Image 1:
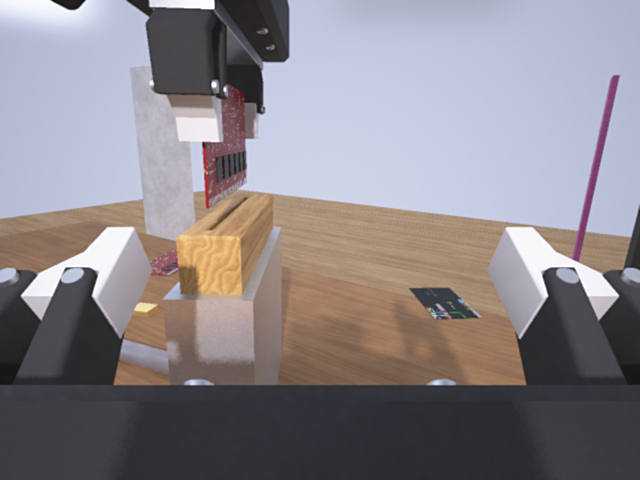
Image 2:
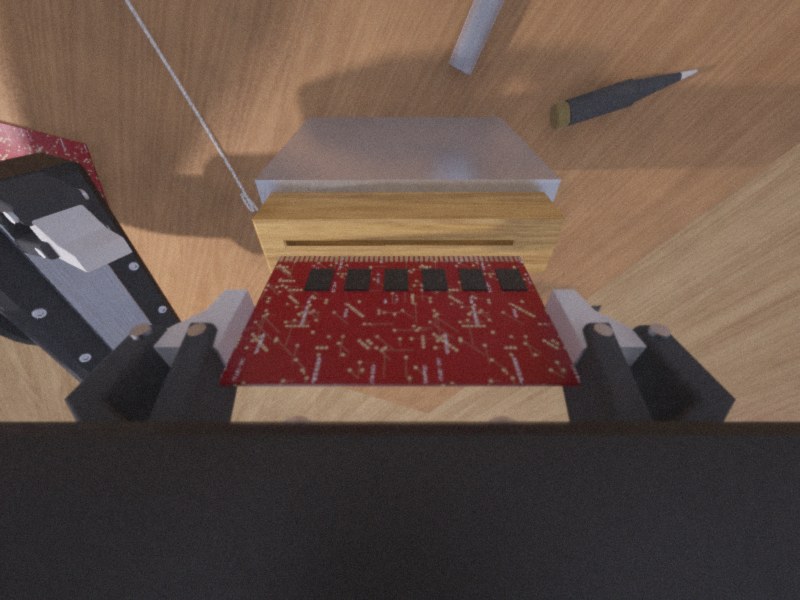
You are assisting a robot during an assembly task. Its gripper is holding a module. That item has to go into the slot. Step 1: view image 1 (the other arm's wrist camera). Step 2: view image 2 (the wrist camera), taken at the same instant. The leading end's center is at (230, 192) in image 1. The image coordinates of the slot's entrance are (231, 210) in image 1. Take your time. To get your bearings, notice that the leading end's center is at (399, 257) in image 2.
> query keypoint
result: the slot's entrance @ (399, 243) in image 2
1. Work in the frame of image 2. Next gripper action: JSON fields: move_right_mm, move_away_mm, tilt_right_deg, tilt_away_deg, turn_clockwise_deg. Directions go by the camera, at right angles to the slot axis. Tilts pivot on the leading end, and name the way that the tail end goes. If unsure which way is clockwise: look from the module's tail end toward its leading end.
{"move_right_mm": -0.1, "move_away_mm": 0.1, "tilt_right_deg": 0, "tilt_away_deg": 0, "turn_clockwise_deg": 0}
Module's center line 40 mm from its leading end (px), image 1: (227, 121)
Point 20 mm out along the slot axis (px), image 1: (230, 176)
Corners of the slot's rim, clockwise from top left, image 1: (206, 229), (243, 197), (247, 197), (212, 229)
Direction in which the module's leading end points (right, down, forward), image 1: [-0.02, 0.96, 0.27]
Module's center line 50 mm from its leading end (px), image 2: (399, 356)
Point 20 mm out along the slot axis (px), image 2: (399, 272)
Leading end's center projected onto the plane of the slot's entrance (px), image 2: (399, 243)
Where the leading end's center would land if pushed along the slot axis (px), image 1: (231, 210)
